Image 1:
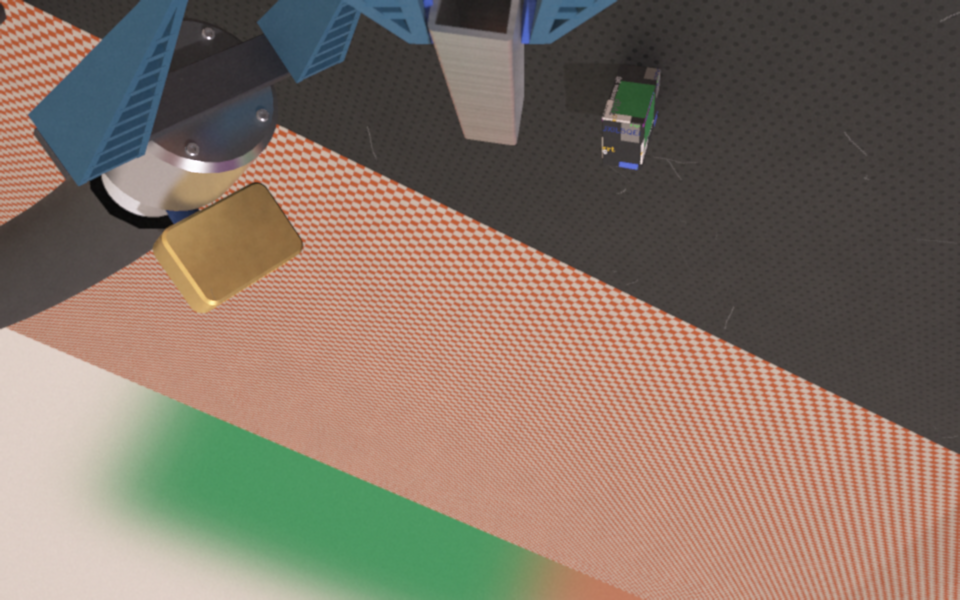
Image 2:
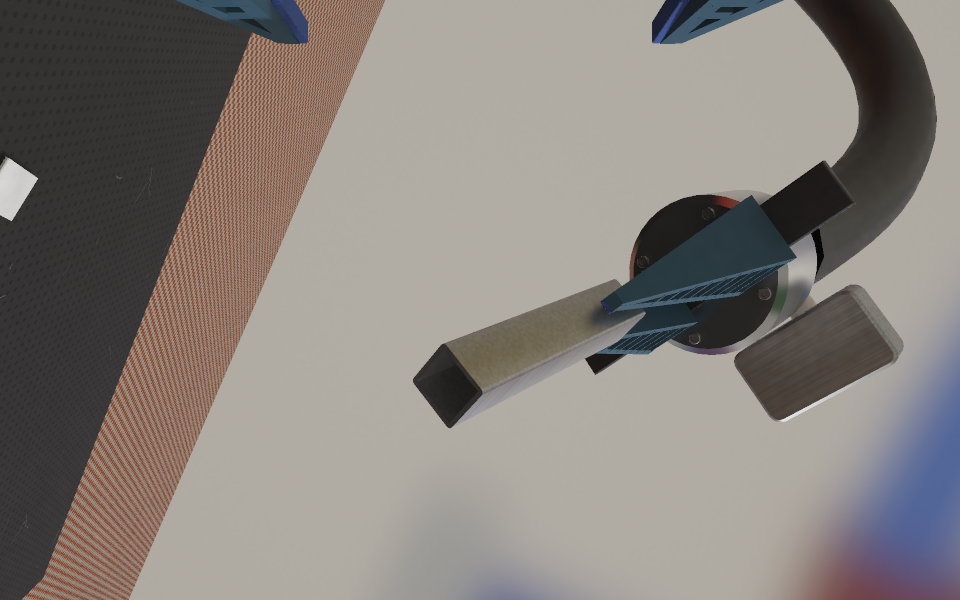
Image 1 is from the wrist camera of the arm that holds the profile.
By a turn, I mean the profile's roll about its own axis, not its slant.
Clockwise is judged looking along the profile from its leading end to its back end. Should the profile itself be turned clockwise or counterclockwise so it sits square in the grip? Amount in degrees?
clockwise, 9°
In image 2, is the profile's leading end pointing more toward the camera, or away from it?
toward
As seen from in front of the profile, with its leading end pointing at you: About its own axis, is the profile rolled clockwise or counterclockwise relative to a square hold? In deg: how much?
counterclockwise, 9°
